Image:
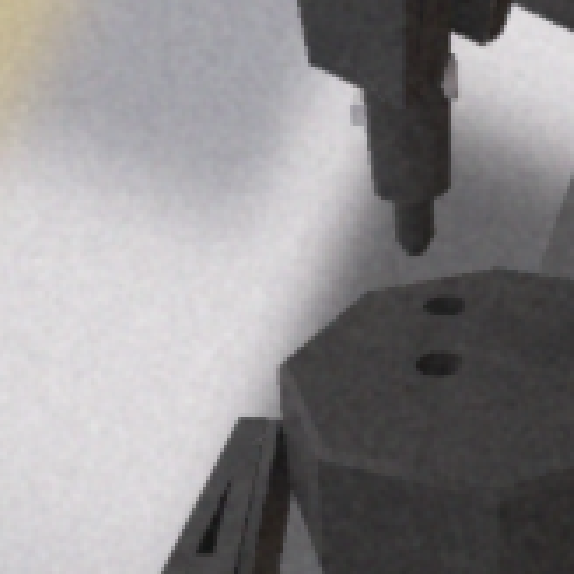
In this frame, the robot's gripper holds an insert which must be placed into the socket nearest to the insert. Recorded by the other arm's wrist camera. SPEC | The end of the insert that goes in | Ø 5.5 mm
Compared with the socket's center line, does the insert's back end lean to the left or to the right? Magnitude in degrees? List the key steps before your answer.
Leading end at [415, 250]
20 mm back along its center line: [408, 116]
If it were straight, that would be at [412, 111]
The difference has a component of 4.2 px to the left
At about 7.75 px/mm, that's 4.2 / 7.75 = 0.5 mm
Its back end leans asin(0.5 / 20) = 1° that way, so its leading end points to the right
Answer: Left, 1°
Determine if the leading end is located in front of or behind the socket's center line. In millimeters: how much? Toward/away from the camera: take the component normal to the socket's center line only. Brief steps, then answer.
Leading end at [415, 250], socket at [445, 305]
Gap along the axis ≈ 7.3 mm
Pushed straight in, it lands at [416, 298]
Its miss has a component of 8.1 px away from the viewer
Scale that way ≈ 3.3 px/mm
Offset = 8.1 / 3.3 = 2.5 mm
Answer: Behind, 2.5 mm
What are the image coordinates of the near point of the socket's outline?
[446, 315]
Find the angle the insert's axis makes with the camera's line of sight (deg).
61°
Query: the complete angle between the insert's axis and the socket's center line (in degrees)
6°
